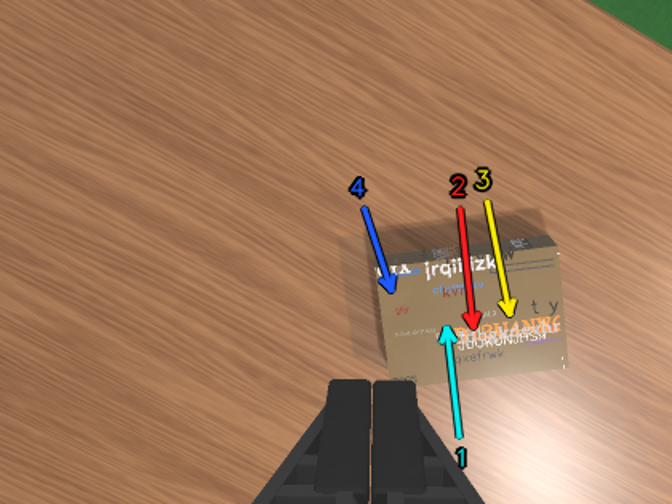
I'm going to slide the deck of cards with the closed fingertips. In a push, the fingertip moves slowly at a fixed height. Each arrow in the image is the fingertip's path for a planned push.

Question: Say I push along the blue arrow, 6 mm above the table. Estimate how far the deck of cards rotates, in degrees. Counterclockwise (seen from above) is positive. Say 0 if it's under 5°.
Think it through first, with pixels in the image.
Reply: The push goes from (364, 208) to (391, 290).
In the image, it goes mostly down.
The center of mass is at (470, 311).
The push's line passes left of the center of mass.
Pushing down, left of the center of mass, turns it counterclockwise.
Answer: 19
